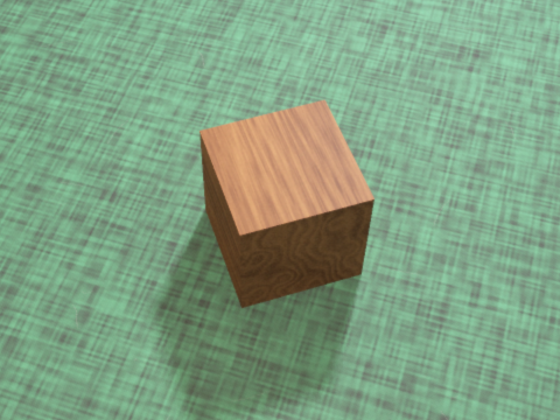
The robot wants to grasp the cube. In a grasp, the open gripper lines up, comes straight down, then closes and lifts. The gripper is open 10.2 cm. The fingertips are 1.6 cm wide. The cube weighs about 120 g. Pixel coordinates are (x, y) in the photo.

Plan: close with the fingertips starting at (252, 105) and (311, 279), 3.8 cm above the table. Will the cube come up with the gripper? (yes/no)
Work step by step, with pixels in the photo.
Way in: clear.
The fingers overlap it by 2.1 cm from their tips.
Width at the pads: 5.9 cm
Once gripped, the pads press on it head-on.
Weight: about 120 g
Center of mass: (283, 204), 0.1 cm horizontally from the middle of where it's gripped
The pads can hold that.
Answer: yes
